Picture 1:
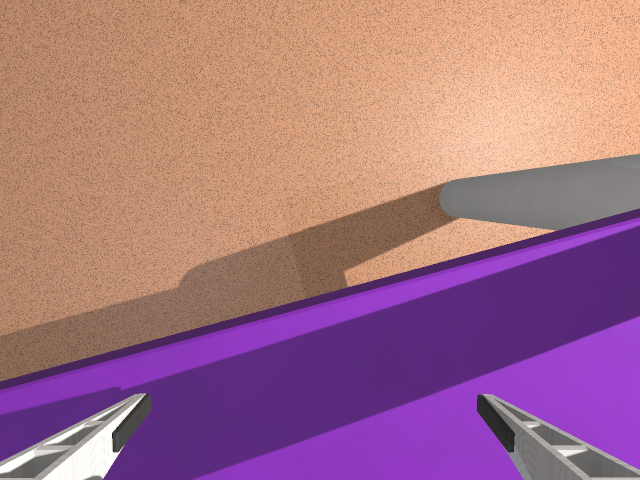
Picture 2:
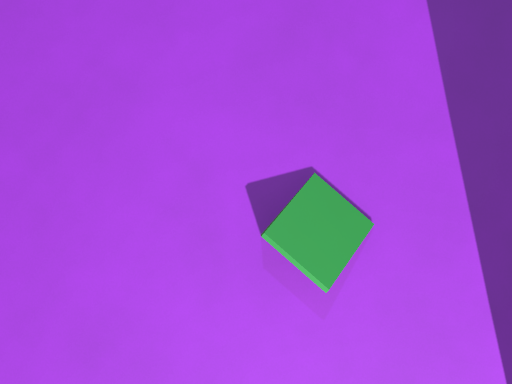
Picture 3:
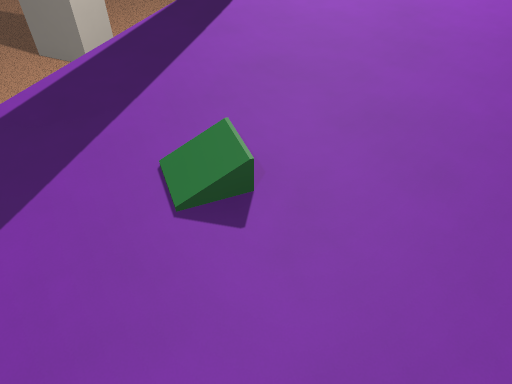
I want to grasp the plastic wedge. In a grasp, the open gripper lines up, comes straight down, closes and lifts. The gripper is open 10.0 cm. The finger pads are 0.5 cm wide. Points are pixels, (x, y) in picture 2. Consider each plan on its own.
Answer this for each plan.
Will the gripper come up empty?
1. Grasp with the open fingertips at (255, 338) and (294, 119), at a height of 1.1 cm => Yes.
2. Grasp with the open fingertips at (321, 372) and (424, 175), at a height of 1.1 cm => Yes.
